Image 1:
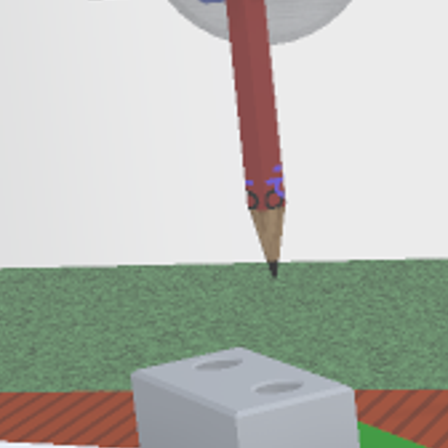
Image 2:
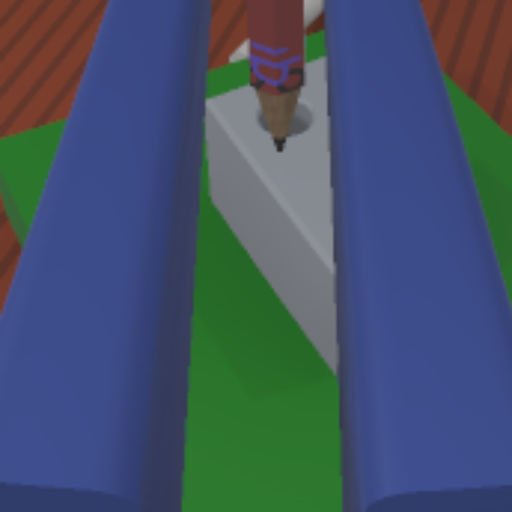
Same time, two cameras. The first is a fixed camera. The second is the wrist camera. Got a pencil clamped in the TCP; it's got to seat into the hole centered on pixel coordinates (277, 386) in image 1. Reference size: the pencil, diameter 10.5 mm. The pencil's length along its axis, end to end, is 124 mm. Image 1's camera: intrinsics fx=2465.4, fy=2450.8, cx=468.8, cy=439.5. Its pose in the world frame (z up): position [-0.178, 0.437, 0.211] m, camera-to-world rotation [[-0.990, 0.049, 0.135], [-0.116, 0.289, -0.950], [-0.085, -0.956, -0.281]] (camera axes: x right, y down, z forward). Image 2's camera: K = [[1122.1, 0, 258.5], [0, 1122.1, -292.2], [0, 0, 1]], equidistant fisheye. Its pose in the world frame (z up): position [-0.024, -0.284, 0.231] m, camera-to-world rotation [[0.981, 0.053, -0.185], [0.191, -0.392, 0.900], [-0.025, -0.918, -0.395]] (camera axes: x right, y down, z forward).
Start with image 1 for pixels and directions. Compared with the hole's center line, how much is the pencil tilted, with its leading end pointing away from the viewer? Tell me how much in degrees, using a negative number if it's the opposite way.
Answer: 1
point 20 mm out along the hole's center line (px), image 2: (284, 44)
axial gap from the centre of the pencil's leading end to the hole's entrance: 0.0200 m
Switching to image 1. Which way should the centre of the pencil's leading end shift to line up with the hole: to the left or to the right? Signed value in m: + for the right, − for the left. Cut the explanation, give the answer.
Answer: -0.0022
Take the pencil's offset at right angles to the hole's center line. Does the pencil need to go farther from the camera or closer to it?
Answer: Closer to the camera, by 29.6 mm.
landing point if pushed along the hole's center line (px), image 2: (281, 220)
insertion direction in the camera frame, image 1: [0.09, 0.96, 0.28]
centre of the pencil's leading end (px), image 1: (274, 277)
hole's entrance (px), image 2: (286, 115)
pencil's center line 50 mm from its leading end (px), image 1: (253, 75)
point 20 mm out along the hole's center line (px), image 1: (268, 304)
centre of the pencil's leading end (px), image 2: (279, 149)
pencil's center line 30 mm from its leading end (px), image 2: (276, 21)
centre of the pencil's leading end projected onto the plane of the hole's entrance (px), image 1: (283, 355)
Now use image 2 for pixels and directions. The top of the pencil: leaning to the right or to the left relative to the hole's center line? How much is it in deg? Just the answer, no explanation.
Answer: 0 deg
